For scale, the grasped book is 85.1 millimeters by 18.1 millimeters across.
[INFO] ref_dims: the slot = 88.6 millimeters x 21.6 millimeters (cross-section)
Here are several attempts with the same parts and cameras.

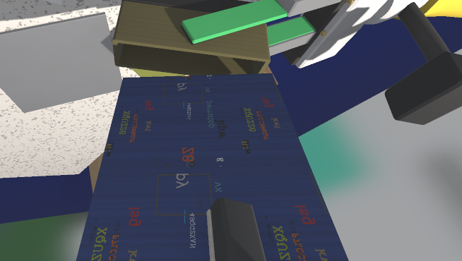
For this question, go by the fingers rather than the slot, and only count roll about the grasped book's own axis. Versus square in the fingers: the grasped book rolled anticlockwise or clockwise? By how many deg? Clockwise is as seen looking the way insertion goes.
Anticlockwise, 25 degrees
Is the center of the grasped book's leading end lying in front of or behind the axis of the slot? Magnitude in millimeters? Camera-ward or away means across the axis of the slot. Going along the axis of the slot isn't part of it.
Behind, 0.8 mm
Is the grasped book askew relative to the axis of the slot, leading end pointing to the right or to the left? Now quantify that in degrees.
Left, 4 degrees
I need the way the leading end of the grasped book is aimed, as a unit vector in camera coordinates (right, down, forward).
[0.01, -0.63, 0.78]

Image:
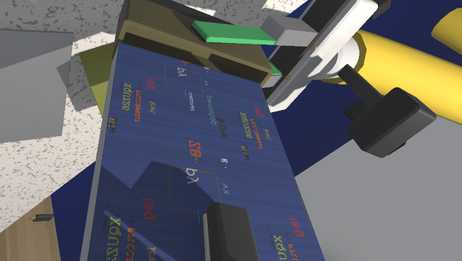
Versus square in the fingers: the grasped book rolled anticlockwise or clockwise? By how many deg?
0 degrees
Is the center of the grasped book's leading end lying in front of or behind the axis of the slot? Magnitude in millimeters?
Behind, 1.1 mm
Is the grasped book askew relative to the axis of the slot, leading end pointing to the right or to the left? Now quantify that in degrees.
Right, 1 degree
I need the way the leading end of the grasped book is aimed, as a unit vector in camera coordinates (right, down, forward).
[-0.05, -0.70, 0.71]

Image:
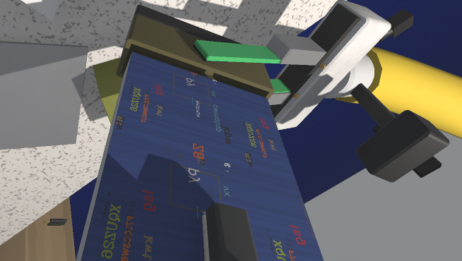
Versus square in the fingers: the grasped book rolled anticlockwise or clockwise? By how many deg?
0 degrees
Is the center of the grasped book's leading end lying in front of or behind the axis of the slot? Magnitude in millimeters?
0.0 mm
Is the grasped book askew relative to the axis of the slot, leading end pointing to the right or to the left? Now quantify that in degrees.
0 degrees
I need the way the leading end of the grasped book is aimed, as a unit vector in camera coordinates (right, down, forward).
[0.01, -0.63, 0.78]

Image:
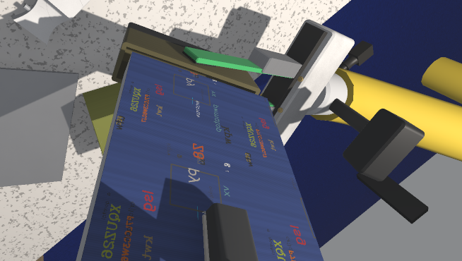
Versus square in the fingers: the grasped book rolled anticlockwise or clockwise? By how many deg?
0 degrees
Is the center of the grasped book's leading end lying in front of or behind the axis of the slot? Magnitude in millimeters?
In front, 4.2 mm
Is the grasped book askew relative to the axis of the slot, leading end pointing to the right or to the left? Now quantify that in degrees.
Right, 7 degrees
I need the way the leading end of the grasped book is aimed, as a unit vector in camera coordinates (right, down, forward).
[0.01, -0.63, 0.78]

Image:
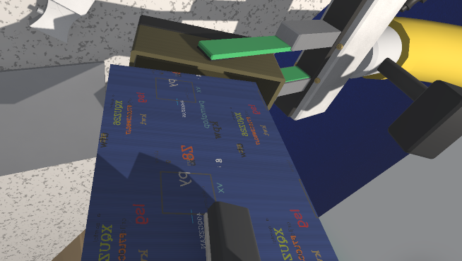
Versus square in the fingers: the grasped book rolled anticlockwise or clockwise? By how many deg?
Anticlockwise, 10 degrees
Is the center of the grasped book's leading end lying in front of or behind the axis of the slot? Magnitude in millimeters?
In front, 4.0 mm
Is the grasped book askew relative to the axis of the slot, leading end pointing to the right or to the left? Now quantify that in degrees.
Left, 5 degrees
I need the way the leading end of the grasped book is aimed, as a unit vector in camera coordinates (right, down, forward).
[-0.08, -0.64, 0.76]

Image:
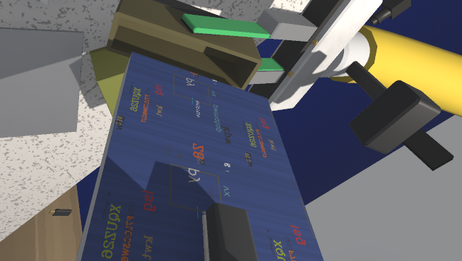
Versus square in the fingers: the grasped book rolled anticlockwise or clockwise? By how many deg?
0 degrees
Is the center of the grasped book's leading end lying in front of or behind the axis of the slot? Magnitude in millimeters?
Behind, 11.3 mm
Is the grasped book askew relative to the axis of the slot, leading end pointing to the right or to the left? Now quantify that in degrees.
0 degrees
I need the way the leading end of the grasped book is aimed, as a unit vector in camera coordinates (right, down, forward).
[0.01, -0.63, 0.78]
